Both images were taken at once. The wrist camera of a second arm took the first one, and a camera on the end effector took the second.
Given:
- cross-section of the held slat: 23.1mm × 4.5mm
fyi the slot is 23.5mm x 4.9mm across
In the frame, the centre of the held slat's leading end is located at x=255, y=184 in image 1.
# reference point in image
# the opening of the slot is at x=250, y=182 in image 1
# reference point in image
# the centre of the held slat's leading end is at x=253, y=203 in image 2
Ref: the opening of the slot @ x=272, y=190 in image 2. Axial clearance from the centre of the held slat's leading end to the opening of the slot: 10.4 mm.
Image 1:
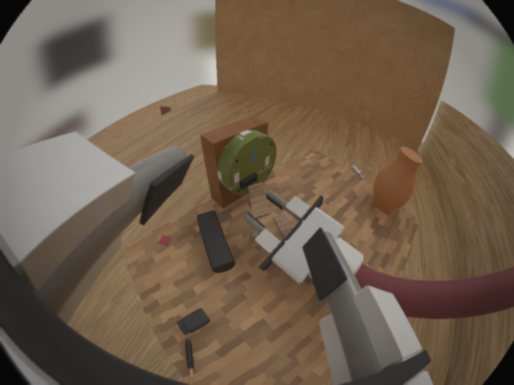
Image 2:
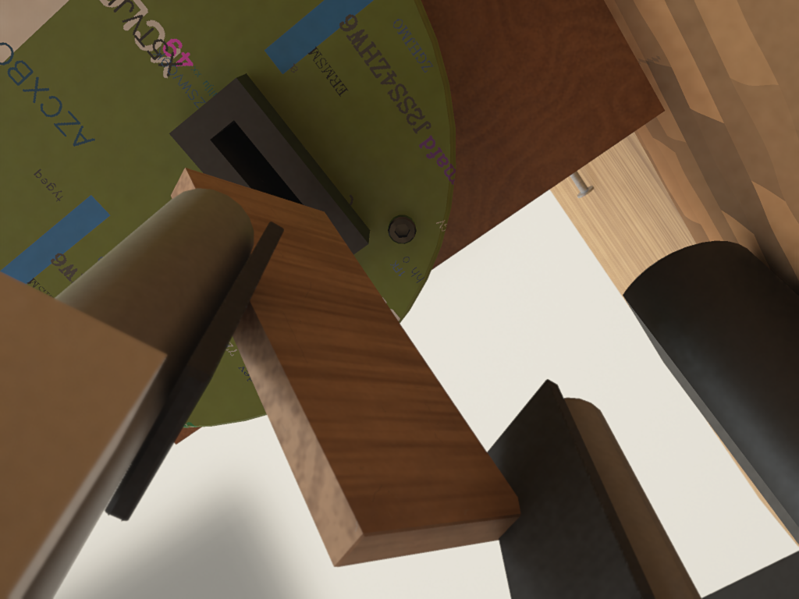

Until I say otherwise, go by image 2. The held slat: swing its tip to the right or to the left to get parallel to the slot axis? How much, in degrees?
right, 26°

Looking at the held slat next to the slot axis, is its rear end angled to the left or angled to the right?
right

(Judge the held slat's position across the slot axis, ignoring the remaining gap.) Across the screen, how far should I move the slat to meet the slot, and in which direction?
1.0 mm to the right

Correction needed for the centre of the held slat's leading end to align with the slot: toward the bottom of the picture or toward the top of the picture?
down

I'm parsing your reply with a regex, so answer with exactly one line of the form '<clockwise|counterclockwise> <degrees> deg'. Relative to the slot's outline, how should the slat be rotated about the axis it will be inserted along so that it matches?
clockwise 22 deg

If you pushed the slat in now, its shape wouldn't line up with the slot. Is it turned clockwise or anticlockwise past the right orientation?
It's turned anticlockwise past it.

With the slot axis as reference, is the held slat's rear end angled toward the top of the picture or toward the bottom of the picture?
down

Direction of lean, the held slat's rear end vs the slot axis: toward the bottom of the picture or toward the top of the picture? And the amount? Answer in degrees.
down, 21°
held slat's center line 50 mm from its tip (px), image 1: x=261, y=212
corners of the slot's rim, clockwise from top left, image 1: x=244, y=184, x=255, y=177, x=255, y=180, x=244, y=186
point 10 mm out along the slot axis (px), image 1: x=254, y=185
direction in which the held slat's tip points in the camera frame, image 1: [-0.17, -0.79, 0.58]
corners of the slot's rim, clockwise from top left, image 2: x=209, y=139, x=234, y=120, x=331, y=238, x=307, y=255
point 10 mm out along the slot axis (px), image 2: x=261, y=207
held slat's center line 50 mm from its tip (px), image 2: x=417, y=493
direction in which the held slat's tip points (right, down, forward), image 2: [-0.46, -0.65, 0.61]
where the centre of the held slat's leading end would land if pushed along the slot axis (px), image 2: x=265, y=186
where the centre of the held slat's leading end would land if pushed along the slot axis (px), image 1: x=251, y=181

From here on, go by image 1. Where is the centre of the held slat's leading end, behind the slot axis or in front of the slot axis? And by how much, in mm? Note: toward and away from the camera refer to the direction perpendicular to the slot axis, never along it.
behind, 0.4 mm
